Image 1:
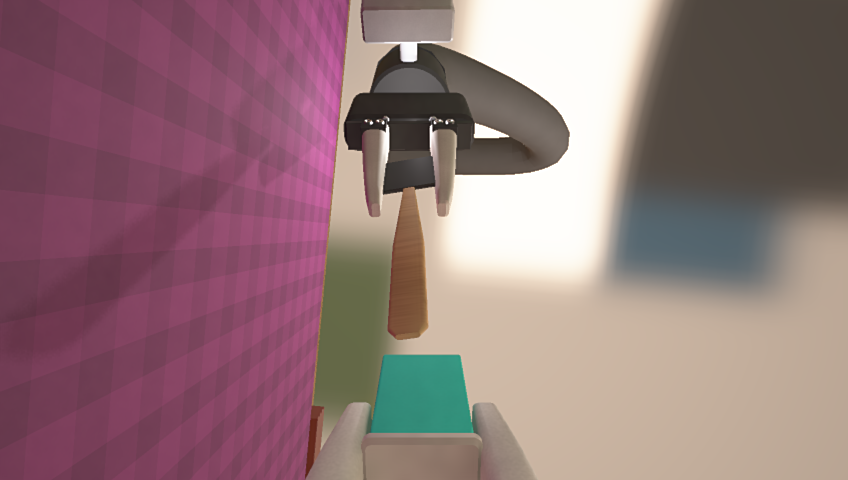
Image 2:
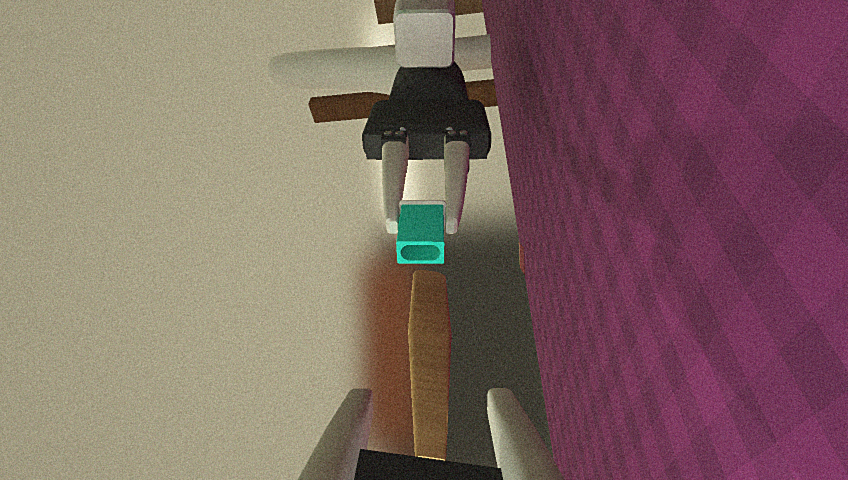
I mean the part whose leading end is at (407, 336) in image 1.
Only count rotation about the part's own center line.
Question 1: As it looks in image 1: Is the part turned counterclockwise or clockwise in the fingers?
counterclockwise
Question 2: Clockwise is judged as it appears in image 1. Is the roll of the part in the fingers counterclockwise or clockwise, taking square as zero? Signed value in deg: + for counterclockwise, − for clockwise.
9.5
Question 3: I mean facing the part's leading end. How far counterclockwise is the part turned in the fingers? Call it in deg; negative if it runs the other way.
9.5
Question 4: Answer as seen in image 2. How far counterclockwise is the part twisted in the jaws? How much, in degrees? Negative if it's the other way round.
-9.5
